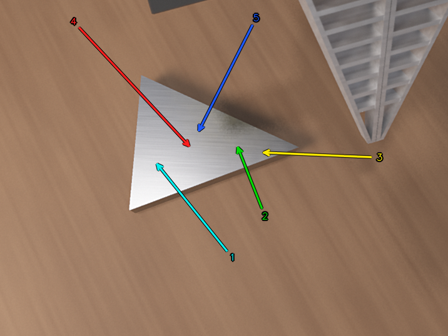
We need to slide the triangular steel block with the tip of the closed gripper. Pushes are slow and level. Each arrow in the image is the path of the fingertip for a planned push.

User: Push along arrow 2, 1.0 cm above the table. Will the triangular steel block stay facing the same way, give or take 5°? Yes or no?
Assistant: No
